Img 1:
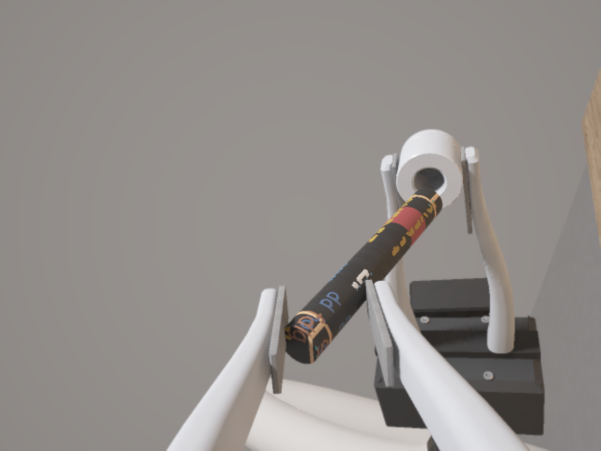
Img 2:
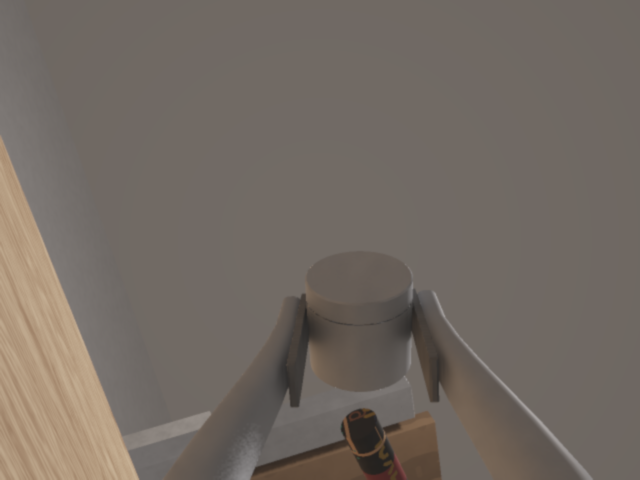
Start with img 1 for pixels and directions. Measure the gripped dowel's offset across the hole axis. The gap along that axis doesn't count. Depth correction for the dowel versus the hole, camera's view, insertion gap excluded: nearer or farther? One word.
farther
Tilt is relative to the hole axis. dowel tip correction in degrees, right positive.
-19.5
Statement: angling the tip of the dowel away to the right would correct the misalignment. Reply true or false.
false
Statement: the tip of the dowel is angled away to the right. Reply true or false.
true
